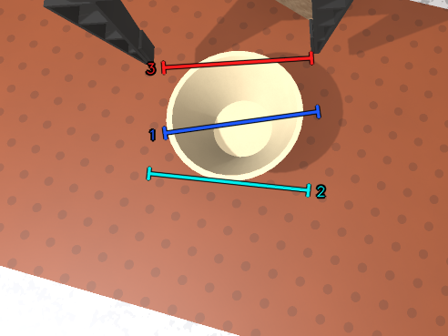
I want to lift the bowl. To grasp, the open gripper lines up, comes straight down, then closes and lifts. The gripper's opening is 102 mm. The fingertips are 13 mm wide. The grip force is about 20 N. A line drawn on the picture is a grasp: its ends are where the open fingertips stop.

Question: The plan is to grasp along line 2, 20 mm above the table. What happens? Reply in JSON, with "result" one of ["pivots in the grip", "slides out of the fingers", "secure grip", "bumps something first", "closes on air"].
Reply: {"result": "slides out of the fingers"}
